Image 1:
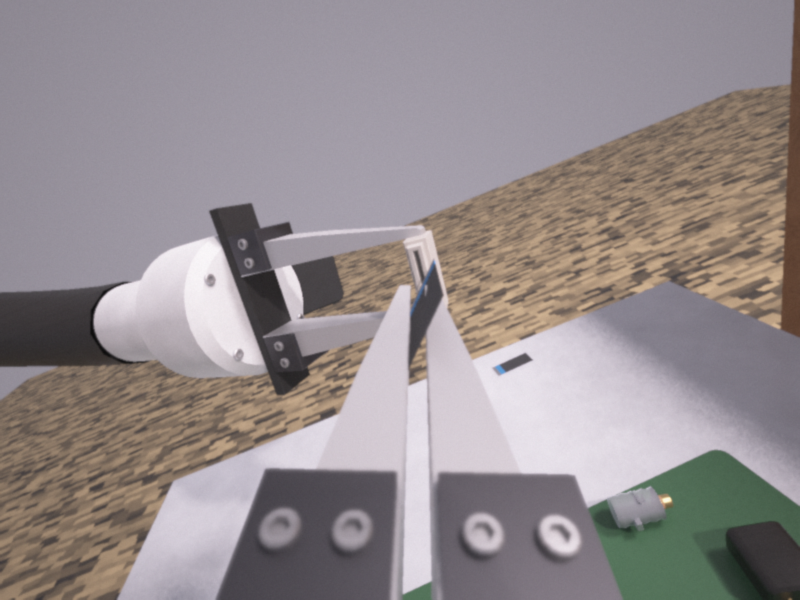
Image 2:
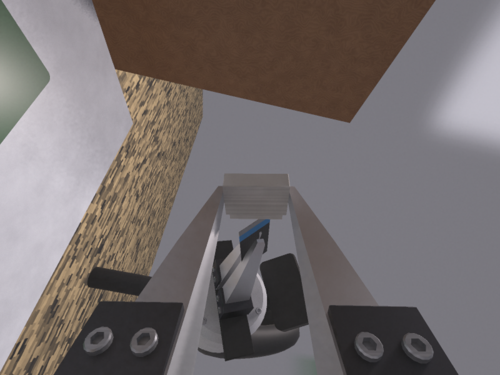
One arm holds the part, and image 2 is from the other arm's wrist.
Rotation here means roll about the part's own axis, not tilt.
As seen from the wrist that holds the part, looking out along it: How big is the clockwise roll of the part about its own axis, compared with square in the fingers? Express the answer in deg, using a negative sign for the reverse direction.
+23.8

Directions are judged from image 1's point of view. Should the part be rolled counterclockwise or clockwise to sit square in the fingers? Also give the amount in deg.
23.8° counterclockwise

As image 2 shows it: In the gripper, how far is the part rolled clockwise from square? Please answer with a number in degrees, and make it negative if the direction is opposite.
-23.8
